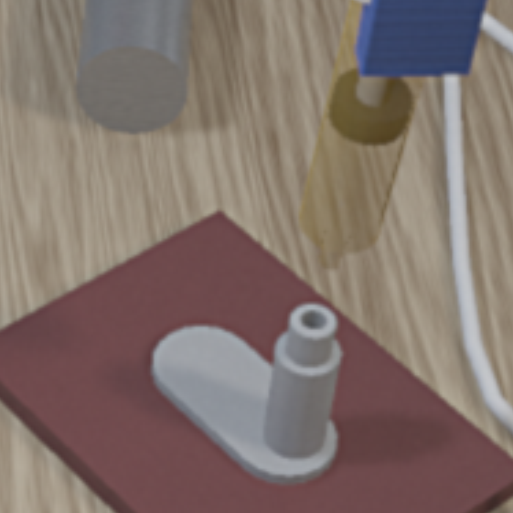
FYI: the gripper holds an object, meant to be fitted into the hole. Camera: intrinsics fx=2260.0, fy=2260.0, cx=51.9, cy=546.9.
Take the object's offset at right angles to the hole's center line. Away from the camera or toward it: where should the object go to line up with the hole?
Toward it
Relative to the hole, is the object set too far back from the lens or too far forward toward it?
Too far back from the lens, 4.0 mm.
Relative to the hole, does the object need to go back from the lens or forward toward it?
Forward toward the lens, 4.0 mm.
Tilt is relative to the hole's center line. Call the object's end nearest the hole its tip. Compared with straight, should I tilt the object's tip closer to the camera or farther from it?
Closer to the camera.
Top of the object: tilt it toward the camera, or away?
Away
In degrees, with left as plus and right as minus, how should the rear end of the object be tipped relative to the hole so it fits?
+3.4°
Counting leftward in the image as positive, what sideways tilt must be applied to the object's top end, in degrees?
3.4°
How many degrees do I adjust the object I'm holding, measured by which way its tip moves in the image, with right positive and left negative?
3.4°
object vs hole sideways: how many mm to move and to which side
1.1 mm, left
